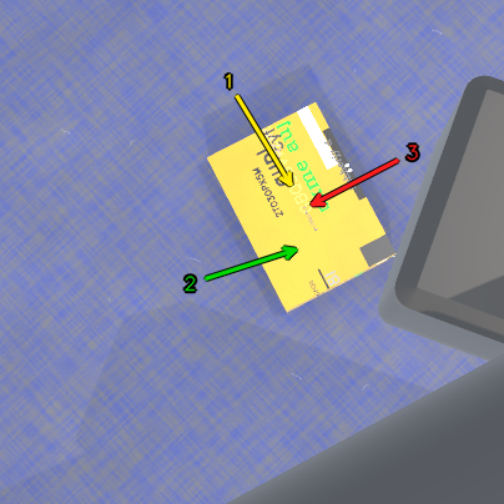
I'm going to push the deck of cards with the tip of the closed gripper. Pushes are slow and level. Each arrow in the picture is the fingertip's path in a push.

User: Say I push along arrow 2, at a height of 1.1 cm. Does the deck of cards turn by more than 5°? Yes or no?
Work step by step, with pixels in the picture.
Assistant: The push goes from (206, 278) to (295, 249).
In the picture, it goes mostly right.
The center of mass is at (301, 207).
The push's line passes below the center of mass.
Pushing right, below the center of mass, turns it counterclockwise.
Answer: Yes
